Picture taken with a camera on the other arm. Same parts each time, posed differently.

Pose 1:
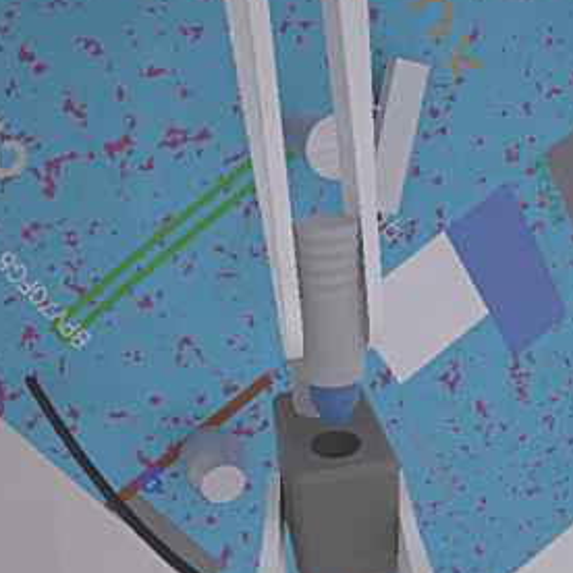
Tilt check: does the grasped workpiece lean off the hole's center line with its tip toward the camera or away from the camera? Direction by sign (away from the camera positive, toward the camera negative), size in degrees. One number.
0
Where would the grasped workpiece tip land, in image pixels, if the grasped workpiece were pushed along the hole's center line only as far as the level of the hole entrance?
[336, 443]
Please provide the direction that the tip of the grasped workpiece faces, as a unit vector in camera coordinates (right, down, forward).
[0.08, 0.87, 0.50]

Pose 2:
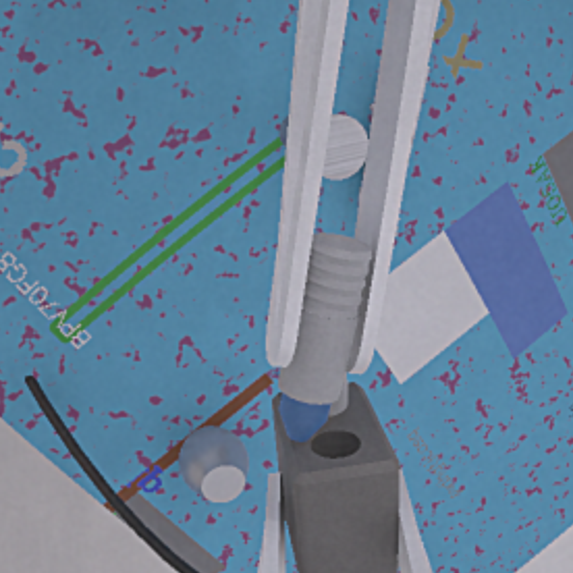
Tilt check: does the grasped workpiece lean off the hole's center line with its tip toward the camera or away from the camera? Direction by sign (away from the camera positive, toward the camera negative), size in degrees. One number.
-2
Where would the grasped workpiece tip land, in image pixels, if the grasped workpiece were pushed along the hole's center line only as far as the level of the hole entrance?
[299, 447]
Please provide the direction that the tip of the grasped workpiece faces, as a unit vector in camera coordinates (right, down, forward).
[-0.18, 0.87, 0.46]

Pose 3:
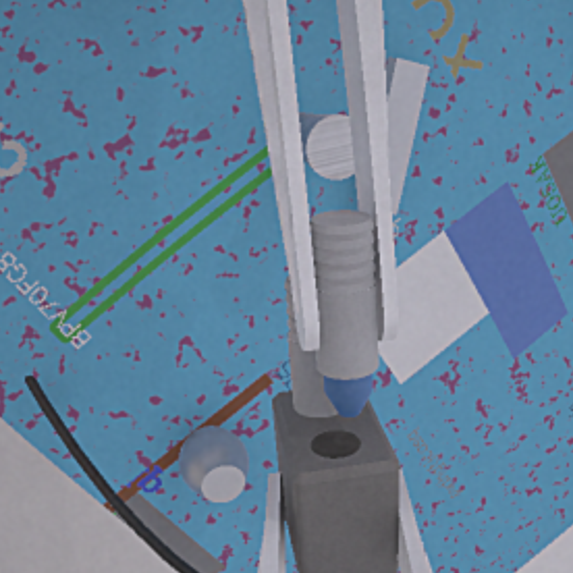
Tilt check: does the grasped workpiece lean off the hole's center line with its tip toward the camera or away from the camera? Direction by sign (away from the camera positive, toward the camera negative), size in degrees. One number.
0
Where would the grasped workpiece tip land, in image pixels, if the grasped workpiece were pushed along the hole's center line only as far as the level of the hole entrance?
[350, 433]
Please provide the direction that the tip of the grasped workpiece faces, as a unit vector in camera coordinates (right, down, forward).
[0.08, 0.87, 0.49]

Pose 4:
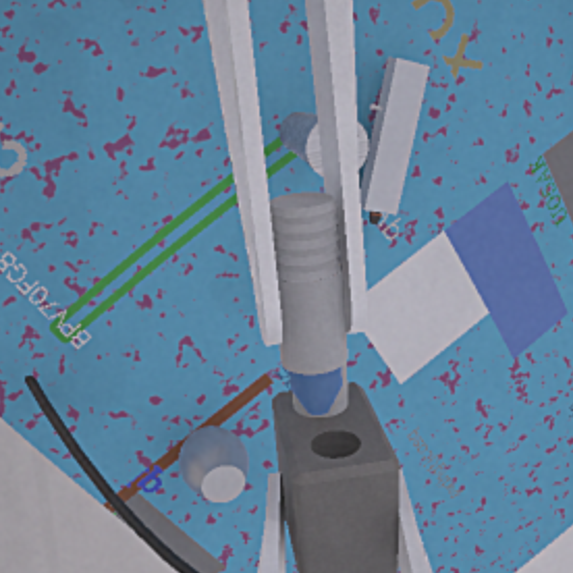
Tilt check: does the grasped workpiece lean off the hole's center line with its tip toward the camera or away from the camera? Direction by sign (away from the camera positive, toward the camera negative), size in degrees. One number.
0
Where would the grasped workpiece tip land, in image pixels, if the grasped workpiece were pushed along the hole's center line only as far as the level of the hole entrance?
[321, 457]
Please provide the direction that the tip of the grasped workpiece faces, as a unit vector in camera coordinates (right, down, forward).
[0.09, 0.86, 0.50]

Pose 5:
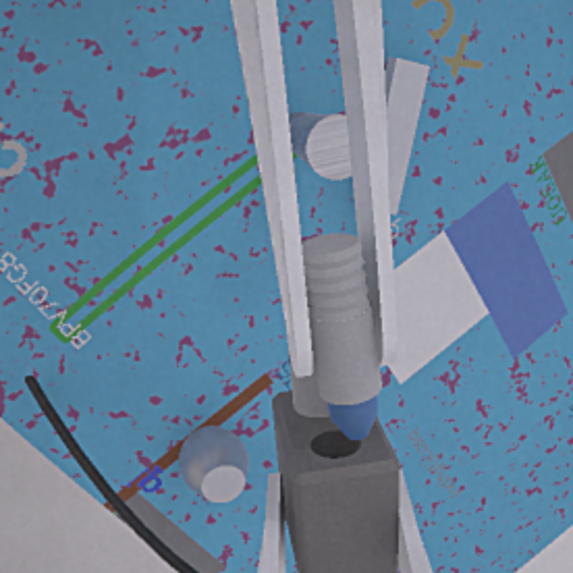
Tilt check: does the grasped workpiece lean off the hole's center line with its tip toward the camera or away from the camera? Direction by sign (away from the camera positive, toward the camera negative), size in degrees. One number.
1
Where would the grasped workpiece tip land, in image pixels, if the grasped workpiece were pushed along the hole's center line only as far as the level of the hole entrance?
[357, 442]
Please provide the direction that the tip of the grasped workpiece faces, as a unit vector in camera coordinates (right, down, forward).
[0.18, 0.85, 0.50]
